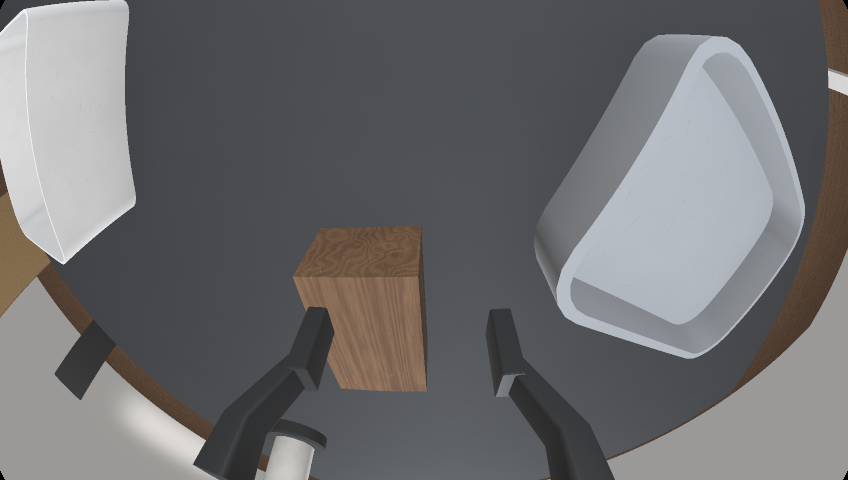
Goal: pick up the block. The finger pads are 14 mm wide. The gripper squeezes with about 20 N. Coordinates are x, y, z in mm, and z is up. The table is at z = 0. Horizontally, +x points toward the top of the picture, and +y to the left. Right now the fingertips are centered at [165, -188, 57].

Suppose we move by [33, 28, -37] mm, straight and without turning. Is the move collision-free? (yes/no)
no

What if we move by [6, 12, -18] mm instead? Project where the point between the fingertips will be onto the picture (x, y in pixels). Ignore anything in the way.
[384, 284]

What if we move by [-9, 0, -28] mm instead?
[411, 295]

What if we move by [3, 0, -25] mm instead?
[410, 280]

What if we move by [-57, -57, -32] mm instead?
[504, 344]

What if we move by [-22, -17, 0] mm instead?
[445, 354]

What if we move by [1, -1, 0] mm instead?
[410, 321]

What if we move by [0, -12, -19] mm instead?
[435, 293]
